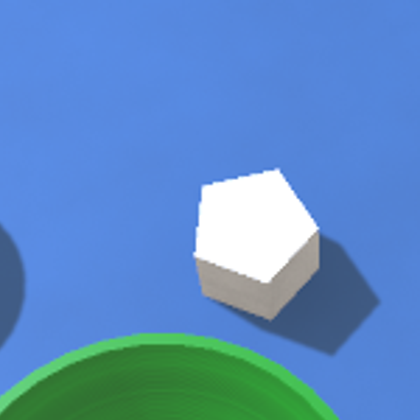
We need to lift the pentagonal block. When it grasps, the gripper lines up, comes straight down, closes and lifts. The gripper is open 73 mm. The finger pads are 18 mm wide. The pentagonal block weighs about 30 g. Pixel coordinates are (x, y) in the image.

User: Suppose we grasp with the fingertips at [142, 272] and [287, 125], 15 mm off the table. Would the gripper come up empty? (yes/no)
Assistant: yes
